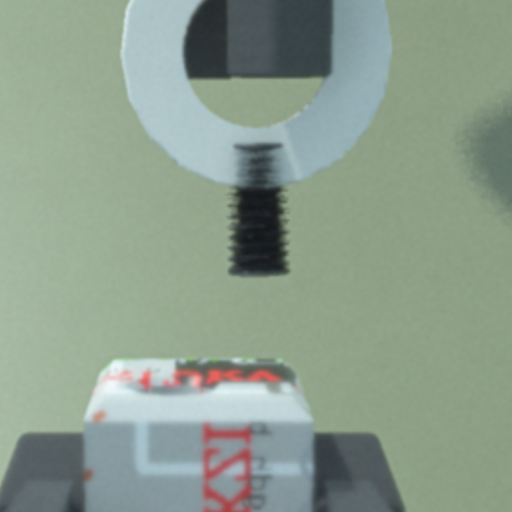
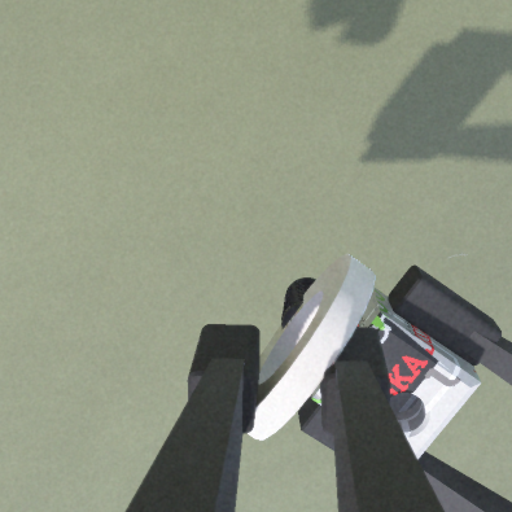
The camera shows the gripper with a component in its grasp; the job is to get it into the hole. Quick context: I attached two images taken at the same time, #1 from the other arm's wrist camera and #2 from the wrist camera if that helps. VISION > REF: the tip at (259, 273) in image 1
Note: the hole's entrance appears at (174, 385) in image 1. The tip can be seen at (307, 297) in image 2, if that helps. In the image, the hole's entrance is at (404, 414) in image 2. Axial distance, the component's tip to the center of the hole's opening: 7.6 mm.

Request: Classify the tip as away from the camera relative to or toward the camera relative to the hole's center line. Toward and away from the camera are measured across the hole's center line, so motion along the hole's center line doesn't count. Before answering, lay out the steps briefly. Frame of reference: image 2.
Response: Image 2: tip at (307, 297), hole at (404, 414)
Image 1: tip at (259, 273), hole at (174, 385)
Let g be the gap along the axis, d the offset away from image 2's camera, and s the offset to the right in image 2
s ≈ -14.5 mm
In image 2 it looks -24.6 mm out along the axis: 0.41 g + 0.91 d + 0.08 s = -24.6
In image 1 it looks 13.7 mm out along the axis: 0.98 g - 0.14 d - 0.14 s = 13.7
Solving: g = 7.7 mm, d = -29.2 mm
Final answer: toward

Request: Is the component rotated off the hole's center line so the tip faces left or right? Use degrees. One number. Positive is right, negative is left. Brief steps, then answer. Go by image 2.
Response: Tip at (307, 297)
30 mm back along its center line: (301, 354)
If it were straight, that would be at (308, 353)
The difference has a component of 7.2 px left
At about 6.53 px/mm, that's 7.2 / 6.53 = 1.1 mm
Its back end leans asin(1.1 / 30) = 2° that way, so its tip points right
Final answer: 2
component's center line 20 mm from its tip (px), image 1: (256, 107)
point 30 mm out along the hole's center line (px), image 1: (172, 85)
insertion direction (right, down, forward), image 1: [0.00, 0.97, 0.22]
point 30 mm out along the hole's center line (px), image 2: (422, 485)
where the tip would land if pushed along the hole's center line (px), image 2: (306, 285)
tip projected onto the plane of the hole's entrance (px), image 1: (258, 335)

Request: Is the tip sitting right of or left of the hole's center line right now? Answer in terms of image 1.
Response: right
